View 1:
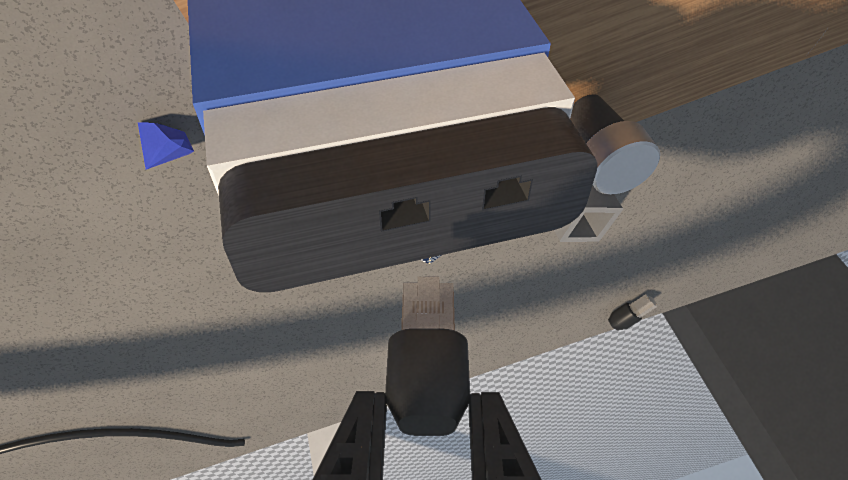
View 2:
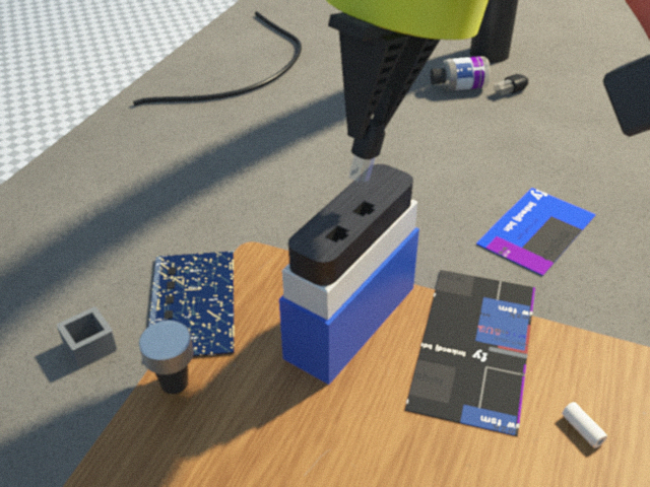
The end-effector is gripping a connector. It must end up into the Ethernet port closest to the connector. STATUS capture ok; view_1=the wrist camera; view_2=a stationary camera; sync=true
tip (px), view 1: x=428, y=291
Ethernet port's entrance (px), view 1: x=405, y=216
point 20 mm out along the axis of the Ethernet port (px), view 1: x=426, y=279
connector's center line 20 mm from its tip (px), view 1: x=427, y=364
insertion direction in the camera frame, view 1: [-0.26, -0.75, 0.61]
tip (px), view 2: x=358, y=177
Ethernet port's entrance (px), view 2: x=363, y=208
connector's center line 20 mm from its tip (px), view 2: x=367, y=145
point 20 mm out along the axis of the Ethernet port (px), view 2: x=364, y=180
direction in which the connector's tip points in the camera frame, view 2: [-0.22, 0.83, 0.51]
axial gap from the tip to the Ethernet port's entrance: 20.7 mm
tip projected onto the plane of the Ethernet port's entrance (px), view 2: x=357, y=206
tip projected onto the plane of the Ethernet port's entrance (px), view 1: x=406, y=225

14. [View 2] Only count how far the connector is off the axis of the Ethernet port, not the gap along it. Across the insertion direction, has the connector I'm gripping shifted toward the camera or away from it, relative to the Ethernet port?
It has shifted away from the camera.

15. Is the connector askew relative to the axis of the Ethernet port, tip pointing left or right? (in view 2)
left

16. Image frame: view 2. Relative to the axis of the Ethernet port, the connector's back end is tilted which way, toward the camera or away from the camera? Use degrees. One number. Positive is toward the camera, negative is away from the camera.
-11

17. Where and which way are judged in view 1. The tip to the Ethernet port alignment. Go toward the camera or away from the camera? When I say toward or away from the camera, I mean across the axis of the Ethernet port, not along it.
toward
